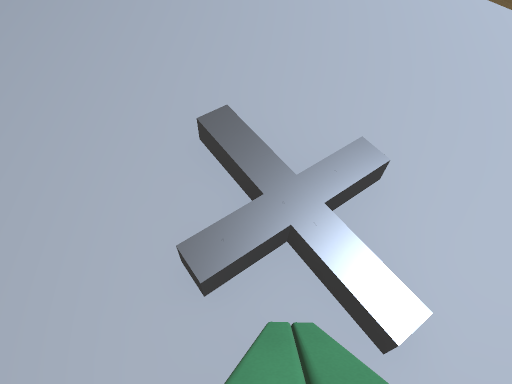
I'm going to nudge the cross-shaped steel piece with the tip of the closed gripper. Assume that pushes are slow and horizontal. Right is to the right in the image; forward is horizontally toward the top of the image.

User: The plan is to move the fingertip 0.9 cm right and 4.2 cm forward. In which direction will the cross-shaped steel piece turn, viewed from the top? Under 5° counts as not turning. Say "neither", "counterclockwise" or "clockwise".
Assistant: counterclockwise
